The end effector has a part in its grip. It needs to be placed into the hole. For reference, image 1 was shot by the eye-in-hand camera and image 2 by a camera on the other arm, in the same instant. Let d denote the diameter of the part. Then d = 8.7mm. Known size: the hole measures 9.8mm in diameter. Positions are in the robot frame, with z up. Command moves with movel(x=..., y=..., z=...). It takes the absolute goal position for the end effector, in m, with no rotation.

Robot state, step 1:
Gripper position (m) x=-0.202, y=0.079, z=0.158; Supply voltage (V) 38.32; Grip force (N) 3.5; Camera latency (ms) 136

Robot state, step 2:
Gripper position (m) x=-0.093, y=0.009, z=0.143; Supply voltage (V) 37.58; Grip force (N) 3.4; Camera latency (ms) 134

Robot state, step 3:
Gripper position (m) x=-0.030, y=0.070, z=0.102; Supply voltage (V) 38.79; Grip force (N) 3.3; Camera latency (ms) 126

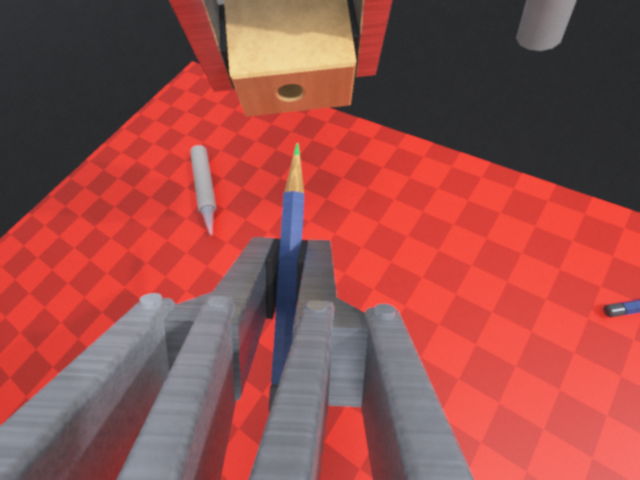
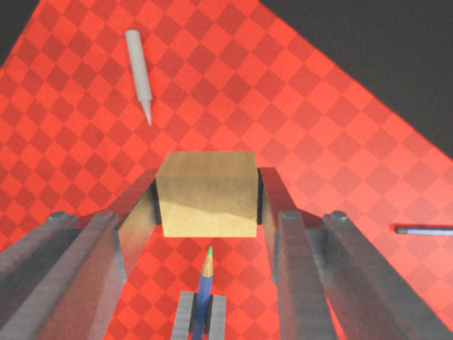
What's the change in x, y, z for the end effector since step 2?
x=0.063, y=0.061, z=-0.041
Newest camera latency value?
126 ms
